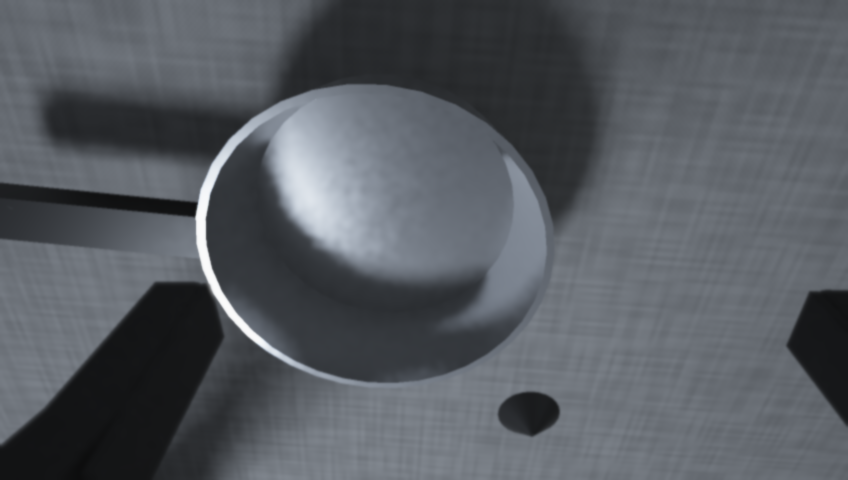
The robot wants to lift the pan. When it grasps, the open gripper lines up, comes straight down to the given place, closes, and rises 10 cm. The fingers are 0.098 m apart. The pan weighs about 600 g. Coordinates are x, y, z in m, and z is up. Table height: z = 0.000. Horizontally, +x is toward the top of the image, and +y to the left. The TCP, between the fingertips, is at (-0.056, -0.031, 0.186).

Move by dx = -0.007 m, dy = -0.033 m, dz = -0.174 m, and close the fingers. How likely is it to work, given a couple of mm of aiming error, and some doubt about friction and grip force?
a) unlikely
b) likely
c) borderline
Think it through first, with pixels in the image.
Open fingertips: (431, 78) and (655, 77)
Their height above the table: 0.012 m
Way in: a finger hits the pan at (427, 94).
Answer: a

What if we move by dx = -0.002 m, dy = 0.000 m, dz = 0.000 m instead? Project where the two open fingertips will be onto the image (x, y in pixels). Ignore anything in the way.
(220, 317) and (792, 326)

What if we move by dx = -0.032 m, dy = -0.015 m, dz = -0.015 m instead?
(333, 383) and (776, 391)

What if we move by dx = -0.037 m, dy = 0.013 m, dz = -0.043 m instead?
(250, 319) and (612, 324)

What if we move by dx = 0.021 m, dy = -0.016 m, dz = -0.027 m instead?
(327, 139) and (842, 141)
